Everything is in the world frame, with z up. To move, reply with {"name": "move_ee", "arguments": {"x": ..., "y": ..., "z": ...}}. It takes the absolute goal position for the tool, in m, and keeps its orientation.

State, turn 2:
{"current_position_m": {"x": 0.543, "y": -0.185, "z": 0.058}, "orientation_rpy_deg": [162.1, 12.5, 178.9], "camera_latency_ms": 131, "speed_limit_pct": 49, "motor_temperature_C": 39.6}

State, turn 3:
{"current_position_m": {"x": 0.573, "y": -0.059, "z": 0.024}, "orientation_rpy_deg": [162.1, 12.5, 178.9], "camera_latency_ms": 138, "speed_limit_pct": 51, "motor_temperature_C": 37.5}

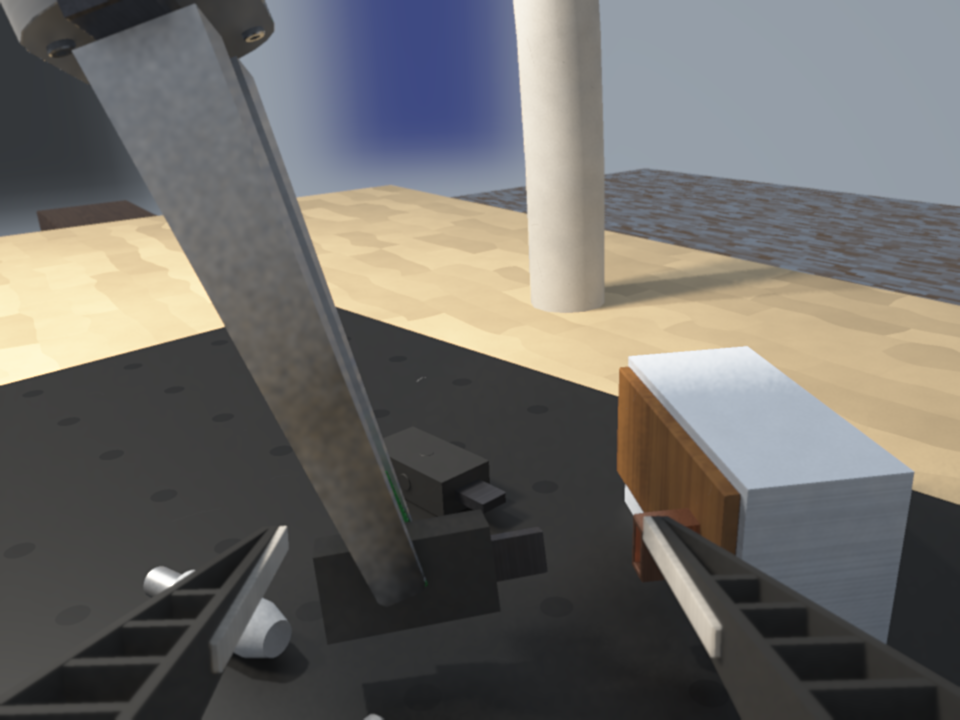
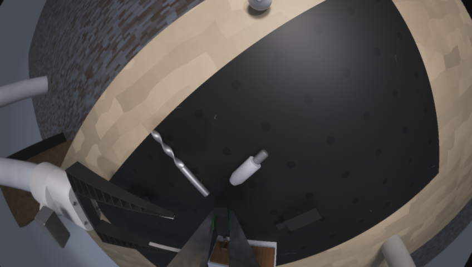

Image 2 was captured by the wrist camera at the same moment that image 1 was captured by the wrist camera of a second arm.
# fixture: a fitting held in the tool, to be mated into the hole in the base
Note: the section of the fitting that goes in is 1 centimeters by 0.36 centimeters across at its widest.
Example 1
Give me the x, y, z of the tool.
{"x": 0.573, "y": -0.059, "z": 0.024}
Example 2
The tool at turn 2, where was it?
{"x": 0.543, "y": -0.185, "z": 0.058}
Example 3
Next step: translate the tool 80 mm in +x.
{"name": "move_ee", "arguments": {"x": 0.653, "y": -0.059, "z": 0.024}}
